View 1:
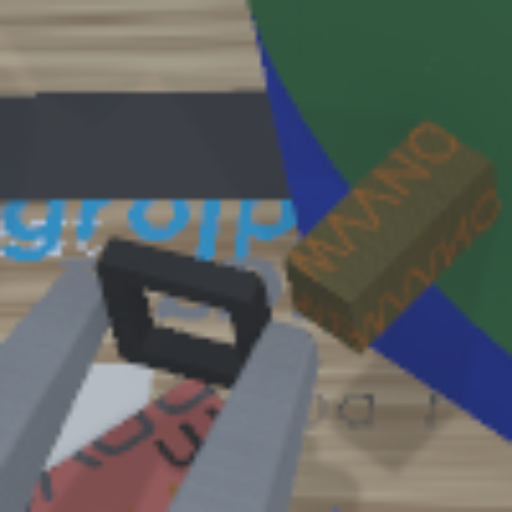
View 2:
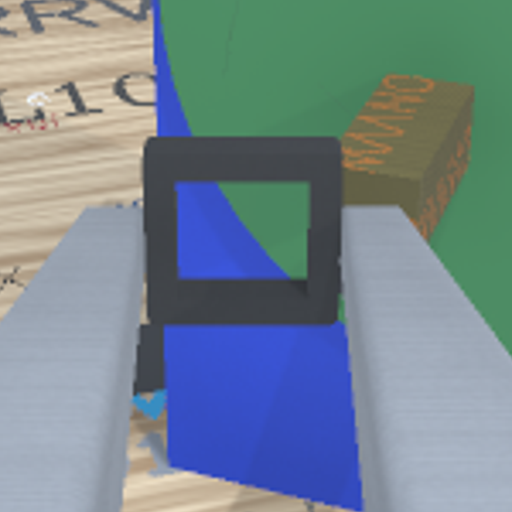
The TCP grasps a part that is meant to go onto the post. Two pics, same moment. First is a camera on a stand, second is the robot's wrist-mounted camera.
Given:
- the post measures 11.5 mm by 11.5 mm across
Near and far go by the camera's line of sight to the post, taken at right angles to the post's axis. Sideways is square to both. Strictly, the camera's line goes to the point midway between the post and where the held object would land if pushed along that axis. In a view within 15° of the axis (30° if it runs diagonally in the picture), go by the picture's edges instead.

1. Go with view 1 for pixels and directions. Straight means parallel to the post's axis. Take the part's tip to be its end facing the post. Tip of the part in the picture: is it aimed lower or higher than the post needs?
higher
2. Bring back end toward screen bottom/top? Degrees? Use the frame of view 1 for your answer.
Toward screen top, 17.0°
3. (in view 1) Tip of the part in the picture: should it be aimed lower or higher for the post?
lower
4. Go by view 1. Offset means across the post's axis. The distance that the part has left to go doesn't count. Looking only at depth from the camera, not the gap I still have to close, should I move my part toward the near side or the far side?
Toward the near side.
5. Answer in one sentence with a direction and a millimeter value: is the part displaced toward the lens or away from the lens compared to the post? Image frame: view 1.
It is displaced 3.8 mm away from the lens.
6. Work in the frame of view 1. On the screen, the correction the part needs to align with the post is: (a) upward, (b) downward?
(b) downward
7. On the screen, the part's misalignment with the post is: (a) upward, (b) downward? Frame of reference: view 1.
(a) upward
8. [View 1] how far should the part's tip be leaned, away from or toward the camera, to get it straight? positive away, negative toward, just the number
-11.8°
